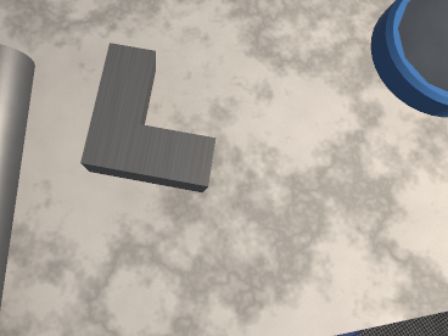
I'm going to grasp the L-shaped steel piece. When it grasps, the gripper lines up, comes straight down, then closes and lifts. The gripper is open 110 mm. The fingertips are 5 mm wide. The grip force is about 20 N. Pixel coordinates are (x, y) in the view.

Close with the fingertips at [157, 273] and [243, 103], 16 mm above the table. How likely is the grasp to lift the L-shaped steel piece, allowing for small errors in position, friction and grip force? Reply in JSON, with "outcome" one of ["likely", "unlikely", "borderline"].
{"outcome": "unlikely"}
